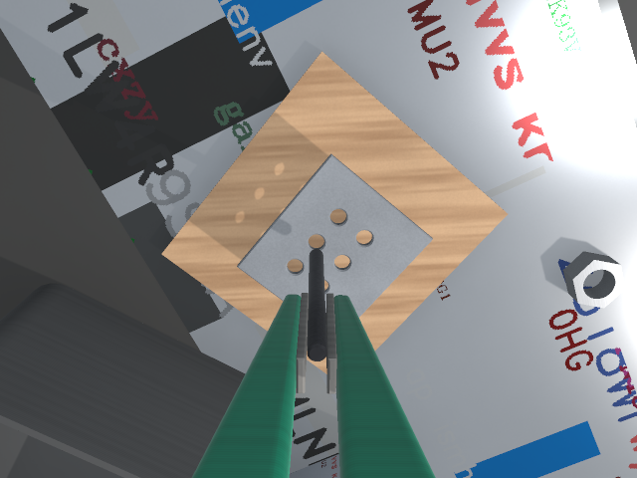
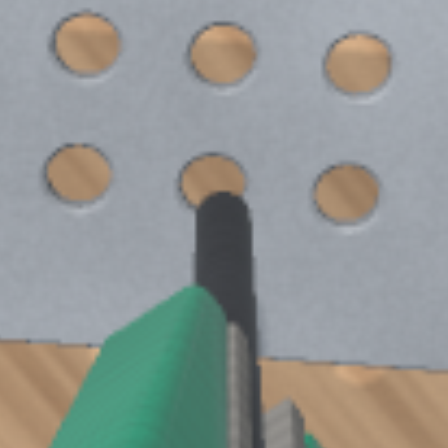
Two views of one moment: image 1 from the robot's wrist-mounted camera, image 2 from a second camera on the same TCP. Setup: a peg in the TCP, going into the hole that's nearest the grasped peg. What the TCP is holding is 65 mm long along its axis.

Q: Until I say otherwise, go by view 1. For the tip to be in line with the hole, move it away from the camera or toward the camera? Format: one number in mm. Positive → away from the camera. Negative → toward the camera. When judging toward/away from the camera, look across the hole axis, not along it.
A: -1.1

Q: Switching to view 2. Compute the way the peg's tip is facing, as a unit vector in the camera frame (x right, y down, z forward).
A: [-0.01, -0.23, 0.97]

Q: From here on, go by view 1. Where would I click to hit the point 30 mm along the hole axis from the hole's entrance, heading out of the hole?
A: (315, 274)

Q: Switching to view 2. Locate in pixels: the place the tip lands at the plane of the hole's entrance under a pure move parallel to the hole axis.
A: (222, 181)

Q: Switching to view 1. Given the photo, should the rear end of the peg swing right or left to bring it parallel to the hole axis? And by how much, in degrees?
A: left, 1 deg

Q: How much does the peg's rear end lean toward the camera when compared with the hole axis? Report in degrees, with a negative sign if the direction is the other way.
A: -1

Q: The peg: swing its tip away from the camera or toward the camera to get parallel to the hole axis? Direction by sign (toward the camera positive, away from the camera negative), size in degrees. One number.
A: -1

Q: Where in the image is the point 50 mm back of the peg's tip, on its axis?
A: (316, 324)

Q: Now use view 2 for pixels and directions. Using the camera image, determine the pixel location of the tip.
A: (222, 215)

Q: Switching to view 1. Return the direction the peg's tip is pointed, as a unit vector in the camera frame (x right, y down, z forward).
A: [-0.01, -0.33, 0.94]

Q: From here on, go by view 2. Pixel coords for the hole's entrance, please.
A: (213, 188)

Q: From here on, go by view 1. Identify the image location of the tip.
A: (316, 254)

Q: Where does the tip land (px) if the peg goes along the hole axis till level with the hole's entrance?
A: (316, 245)

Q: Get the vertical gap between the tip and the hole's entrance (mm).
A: 9.7 mm

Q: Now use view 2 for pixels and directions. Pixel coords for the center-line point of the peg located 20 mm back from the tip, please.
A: (224, 293)

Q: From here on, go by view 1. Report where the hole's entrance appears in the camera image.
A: (316, 242)

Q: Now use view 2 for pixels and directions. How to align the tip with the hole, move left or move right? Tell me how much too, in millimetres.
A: left, 0.9 mm

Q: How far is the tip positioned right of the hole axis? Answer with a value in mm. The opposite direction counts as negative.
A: 0.9
